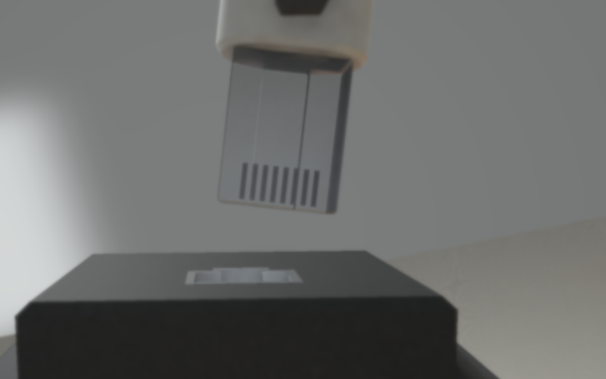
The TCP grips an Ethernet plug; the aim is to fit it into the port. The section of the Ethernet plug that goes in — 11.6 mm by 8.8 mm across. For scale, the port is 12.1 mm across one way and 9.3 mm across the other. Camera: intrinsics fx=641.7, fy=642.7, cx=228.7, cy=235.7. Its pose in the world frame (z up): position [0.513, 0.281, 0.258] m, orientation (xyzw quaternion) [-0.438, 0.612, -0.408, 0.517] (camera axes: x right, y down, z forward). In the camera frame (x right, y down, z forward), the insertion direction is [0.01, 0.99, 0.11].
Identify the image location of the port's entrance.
(242, 276)
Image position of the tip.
(274, 208)
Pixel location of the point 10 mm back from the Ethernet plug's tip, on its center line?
(285, 109)
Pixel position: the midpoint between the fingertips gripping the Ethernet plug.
(293, 30)
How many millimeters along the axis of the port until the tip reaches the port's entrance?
9.7 mm
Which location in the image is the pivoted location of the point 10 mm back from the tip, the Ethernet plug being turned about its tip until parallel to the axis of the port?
(274, 108)
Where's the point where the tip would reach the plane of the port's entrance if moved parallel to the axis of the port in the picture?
(274, 302)
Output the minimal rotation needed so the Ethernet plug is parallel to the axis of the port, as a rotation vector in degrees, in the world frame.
[-7, -4, -1]
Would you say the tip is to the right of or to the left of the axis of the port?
right
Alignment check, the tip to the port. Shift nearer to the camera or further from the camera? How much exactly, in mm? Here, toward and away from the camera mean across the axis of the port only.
14.6 mm further
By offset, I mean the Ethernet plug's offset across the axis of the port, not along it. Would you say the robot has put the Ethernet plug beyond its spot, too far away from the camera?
No
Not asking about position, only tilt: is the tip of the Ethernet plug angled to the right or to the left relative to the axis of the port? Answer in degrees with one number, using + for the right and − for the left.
-6
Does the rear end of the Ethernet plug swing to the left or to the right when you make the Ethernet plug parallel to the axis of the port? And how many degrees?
6° left
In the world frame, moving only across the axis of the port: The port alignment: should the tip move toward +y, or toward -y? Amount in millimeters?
1.7 mm +y
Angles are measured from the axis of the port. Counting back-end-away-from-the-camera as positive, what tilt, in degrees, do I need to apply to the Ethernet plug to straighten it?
-5 degrees
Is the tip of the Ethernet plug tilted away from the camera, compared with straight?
No
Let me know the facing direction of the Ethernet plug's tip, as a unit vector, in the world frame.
[-0.07, 0.38, -0.92]
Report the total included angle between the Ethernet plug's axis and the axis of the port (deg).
8
